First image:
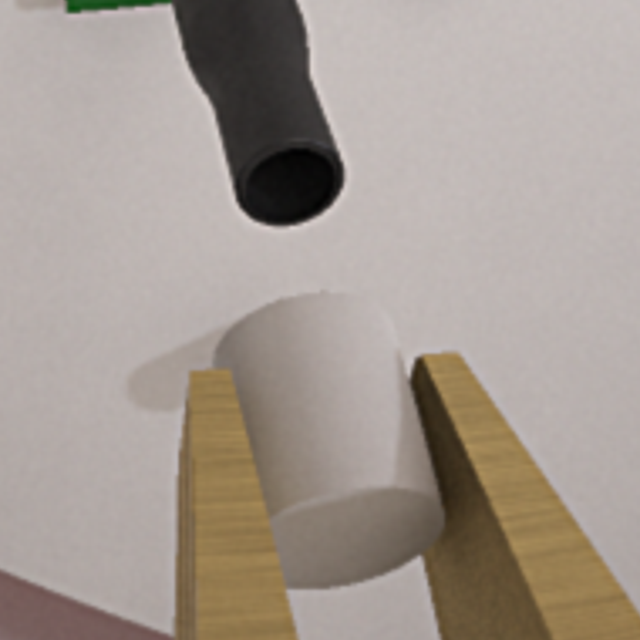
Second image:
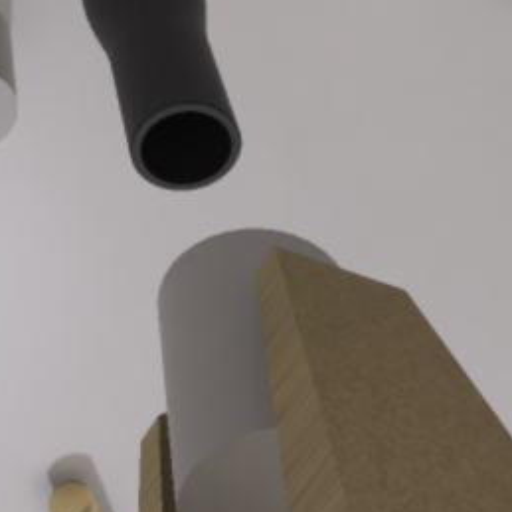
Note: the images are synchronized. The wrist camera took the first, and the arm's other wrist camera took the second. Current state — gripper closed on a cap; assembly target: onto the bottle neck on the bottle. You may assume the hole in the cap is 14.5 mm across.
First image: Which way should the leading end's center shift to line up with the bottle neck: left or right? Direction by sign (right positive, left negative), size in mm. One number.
+3.7
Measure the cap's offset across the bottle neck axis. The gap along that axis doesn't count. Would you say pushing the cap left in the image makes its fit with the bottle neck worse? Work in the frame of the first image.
Yes
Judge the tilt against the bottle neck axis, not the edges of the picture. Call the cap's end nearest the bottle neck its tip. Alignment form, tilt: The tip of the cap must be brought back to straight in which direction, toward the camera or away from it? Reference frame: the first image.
The tip must be brought back 5.8° away from the camera.
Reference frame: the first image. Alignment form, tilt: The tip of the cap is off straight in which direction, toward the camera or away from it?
The tip is off straight by 5.8° toward the camera.
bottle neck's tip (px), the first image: [290, 185]
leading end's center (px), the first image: [303, 349]
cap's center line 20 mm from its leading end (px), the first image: [337, 510]
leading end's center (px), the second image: [253, 303]
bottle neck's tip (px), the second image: [186, 148]
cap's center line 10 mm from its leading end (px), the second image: [268, 383]
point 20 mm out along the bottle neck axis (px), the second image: [221, 272]
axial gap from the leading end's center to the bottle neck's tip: 27.8 mm
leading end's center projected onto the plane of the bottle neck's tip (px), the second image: [198, 124]
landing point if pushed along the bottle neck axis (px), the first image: [259, 187]
